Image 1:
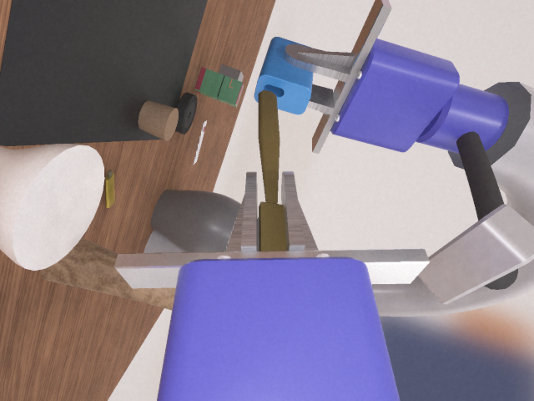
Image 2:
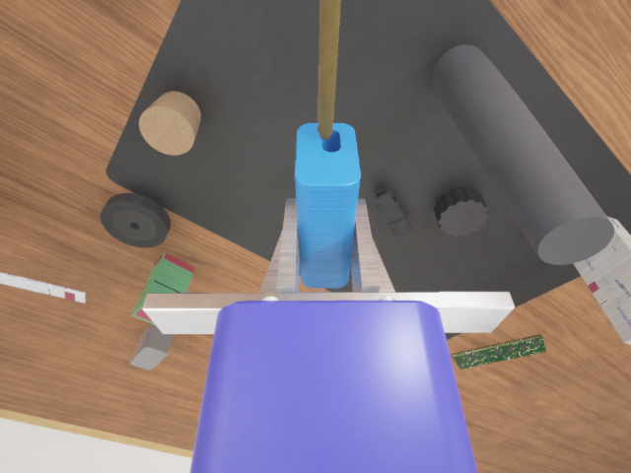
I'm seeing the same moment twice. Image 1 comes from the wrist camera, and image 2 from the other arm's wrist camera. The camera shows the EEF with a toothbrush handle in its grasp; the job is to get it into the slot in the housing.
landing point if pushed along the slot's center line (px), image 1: [267, 92]
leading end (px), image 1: [267, 92]
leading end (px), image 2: [324, 132]
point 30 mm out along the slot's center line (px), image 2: [334, 47]
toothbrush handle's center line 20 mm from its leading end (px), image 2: [326, 81]
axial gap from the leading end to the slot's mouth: 0.8 mm
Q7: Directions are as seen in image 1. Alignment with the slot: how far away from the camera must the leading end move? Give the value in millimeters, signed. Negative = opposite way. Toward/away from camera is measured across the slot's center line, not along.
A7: -2.0
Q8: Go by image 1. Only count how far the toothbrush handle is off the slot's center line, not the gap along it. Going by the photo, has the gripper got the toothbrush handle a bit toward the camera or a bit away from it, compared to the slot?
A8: A bit away from the camera, 2.0 mm.
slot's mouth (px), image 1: [273, 90]
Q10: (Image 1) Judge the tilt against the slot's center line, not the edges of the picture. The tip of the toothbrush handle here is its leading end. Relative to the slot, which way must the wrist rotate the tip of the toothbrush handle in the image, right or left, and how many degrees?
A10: Right, 10 degrees
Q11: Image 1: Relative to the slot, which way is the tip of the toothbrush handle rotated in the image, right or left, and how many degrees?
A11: Left, 10 degrees
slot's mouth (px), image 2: [331, 140]
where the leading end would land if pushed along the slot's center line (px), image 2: [324, 134]
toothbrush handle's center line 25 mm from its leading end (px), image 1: [268, 117]
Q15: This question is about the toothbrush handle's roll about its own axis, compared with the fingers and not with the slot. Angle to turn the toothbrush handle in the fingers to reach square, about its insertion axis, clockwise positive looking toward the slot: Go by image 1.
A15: -15°
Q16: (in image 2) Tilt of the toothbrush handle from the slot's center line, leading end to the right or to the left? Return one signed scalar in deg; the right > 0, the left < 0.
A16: -1
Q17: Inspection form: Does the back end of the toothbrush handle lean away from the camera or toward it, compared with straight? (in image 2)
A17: The back end leans 10° toward the camera.
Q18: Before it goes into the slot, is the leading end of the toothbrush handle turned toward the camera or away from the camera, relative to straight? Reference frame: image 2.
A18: away
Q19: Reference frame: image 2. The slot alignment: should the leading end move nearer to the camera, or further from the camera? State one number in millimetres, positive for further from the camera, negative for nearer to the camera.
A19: -3.5
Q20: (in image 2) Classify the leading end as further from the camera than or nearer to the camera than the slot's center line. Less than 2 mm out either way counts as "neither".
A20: further
